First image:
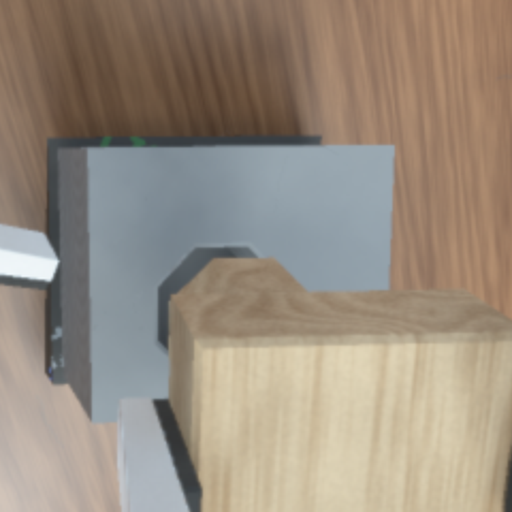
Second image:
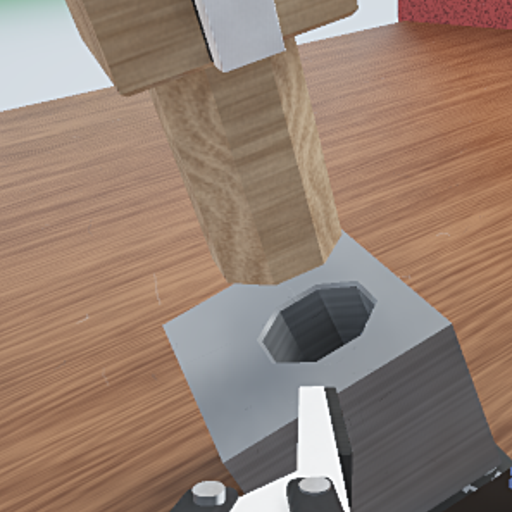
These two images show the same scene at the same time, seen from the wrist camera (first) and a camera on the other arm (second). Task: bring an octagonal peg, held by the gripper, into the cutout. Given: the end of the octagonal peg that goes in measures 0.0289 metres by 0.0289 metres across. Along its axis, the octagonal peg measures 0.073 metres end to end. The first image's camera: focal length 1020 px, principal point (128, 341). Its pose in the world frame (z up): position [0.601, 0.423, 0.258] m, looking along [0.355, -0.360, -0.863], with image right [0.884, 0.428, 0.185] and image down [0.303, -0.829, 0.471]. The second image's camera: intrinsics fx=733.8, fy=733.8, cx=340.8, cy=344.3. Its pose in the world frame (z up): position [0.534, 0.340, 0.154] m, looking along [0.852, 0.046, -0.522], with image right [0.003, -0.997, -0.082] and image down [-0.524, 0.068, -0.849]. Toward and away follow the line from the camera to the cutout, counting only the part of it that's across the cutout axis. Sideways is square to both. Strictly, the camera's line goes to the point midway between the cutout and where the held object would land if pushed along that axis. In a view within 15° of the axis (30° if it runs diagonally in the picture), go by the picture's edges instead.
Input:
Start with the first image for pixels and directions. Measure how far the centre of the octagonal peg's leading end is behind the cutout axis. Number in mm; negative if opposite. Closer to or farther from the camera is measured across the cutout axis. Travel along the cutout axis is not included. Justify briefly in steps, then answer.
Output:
The first image: leading end at (240, 328), cutout at (222, 312)
The second image: leading end at (277, 247), cutout at (316, 320)
Let g be the gap along the axis, d the offset away from the first image's camera, and s the offset downward in the first image
s ≈ 1.0 mm
In the first image it looks 4.8 mm out along the axis: 0.32 g + 0.95 d - 0.01 s = 4.8
In the second image it looks 19.5 mm out along the axis: 0.84 g + 0.5 d - 0.22 s = 19.5
Solving: g = 25.6 mm, d = -3.6 mm
So: -3.6

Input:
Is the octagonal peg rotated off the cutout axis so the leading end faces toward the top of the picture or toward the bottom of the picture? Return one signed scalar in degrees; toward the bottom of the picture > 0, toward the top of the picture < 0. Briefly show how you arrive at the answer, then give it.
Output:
Leading end at (240, 328)
50 mm back along its center line: (307, 427)
If it were straight, that would be at (338, 384)
The difference has a component of 52.4 px toward the bottom of the picture
At about 6.53 px/mm, that's 52.4 / 6.53 = 8.0 mm
Its tail end leans asin(8.0 / 50) = 9° that way, so its leading end points toward the top of the picture
So: -9

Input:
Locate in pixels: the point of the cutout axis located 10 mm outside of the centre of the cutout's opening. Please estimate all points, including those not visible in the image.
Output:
(235, 319)

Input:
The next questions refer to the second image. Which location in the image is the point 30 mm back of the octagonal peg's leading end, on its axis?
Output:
(240, 128)

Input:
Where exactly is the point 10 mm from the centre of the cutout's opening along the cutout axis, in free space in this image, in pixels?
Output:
(301, 290)

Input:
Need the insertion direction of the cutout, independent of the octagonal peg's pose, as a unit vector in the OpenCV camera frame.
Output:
[0.36, 0.73, 0.59]

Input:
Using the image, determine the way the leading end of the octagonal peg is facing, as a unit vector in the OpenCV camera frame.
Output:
[0.20, 0.75, 0.63]

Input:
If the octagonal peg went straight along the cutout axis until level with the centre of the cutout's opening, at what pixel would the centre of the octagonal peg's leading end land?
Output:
(318, 328)

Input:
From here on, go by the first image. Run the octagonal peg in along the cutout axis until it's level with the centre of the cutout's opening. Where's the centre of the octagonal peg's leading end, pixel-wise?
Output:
(206, 308)

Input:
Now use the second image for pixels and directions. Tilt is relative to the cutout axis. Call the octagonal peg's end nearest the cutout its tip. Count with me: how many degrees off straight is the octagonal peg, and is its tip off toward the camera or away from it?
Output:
4 degrees, away from the camera.

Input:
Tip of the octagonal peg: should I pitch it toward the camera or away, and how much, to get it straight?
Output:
Toward, 4°

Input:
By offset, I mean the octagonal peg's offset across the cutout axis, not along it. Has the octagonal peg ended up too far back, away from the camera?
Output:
No

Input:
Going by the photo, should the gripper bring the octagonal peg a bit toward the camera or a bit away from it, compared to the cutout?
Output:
A bit away from the camera, 3.7 mm.
